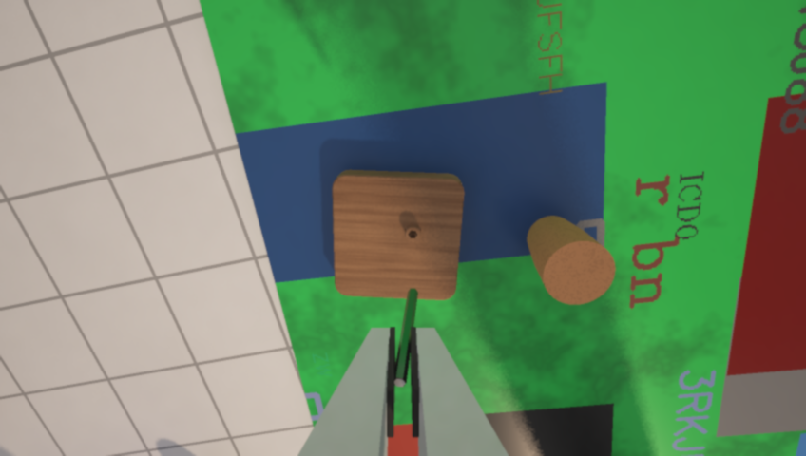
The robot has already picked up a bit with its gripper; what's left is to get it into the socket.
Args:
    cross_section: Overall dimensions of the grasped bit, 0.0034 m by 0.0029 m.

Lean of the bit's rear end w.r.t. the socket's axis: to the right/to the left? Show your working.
Leading end at (413, 291)
30 mm back along its center line: (402, 360)
If it were straight, that would be at (411, 349)
The difference has a component of 8.5 px to the left
At about 3.89 px/mm, that's 8.5 / 3.89 = 2.2 mm
Its rear end leans asin(2.2 / 30) = 4° that way, so its leading end points to the right
Answer: Left
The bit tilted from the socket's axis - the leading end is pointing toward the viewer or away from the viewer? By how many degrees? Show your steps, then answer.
If it were straight, the bit would be seen about 29° from end-on
It's seen about 37° from end-on
Its rear end leans 37 - 29 = 8° away from the viewer, so its leading end points toward the viewer
Answer: Toward, 8°
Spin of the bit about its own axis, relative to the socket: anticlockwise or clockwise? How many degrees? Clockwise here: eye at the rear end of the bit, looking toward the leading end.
Hard to tell from this view: probably between 12° clockwise and 17° anticlockwise. A closer look or another angle would help.
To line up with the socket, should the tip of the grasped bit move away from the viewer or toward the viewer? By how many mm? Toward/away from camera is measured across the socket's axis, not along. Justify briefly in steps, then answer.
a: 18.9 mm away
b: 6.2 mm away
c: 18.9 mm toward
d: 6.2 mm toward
Leading end at (413, 291), socket at (412, 234)
Gap along the axis ≈ 34.9 mm
Pushed straight in, it lands at (414, 249)
Its miss has a component of 14.6 px away from the viewer
Scale that way ≈ 2.34 px/mm
Offset = 14.6 / 2.34 = 6.2 mm
Answer: d
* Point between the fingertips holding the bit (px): (402, 346)
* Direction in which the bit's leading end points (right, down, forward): [0.11, -0.47, 0.88]
